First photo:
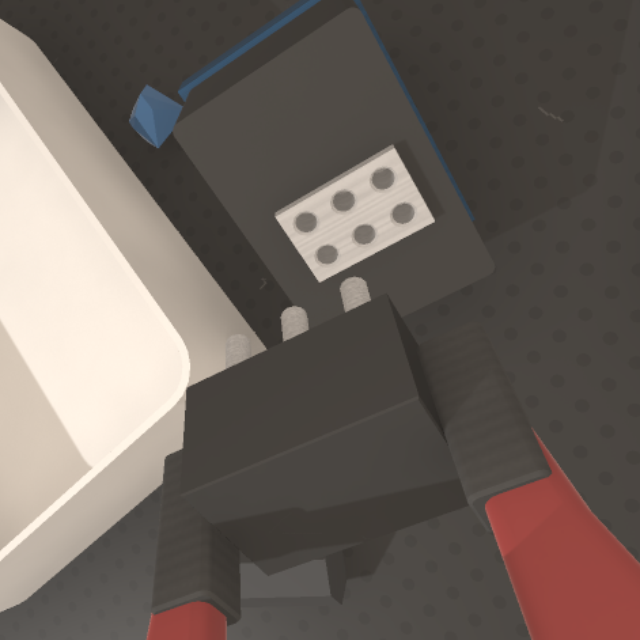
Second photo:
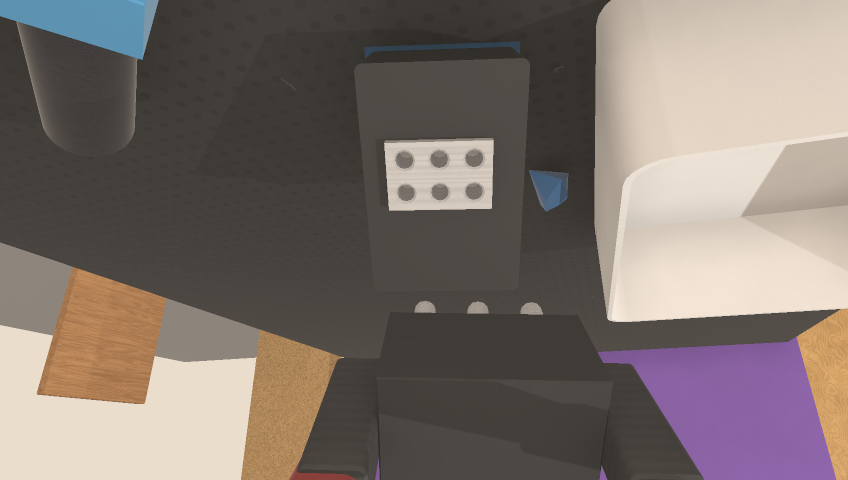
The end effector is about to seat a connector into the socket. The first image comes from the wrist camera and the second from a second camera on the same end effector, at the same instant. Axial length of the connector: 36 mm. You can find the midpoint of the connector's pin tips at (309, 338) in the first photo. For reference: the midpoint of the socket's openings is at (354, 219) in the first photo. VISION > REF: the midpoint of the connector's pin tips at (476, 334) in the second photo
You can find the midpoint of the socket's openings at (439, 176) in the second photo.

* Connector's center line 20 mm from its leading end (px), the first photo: (321, 416)
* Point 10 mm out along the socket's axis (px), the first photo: (358, 234)
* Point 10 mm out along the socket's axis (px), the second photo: (439, 186)
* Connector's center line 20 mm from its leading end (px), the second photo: (483, 385)
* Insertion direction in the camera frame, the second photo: [0.04, -0.44, 0.90]
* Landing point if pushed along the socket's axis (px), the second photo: (465, 214)
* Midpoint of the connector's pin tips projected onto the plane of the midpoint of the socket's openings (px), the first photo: (300, 194)

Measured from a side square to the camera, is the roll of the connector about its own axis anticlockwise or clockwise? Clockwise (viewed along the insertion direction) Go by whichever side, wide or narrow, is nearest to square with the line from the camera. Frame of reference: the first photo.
Anticlockwise

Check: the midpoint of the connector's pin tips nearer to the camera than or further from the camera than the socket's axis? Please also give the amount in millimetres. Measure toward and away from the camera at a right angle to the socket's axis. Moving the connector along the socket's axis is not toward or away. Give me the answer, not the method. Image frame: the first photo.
9.9 mm nearer

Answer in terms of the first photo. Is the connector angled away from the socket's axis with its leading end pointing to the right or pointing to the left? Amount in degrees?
3° left

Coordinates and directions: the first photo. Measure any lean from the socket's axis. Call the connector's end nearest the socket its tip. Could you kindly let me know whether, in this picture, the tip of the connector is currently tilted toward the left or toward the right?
The tip is tilted toward the left.

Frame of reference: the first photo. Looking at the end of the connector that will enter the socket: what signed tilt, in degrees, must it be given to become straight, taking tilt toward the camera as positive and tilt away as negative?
-7°

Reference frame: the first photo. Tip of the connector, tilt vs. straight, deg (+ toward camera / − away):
7°

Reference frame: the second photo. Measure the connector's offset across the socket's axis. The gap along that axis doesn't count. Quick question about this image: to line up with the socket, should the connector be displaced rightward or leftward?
It should be displaced leftward.

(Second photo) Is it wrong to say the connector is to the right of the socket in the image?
No
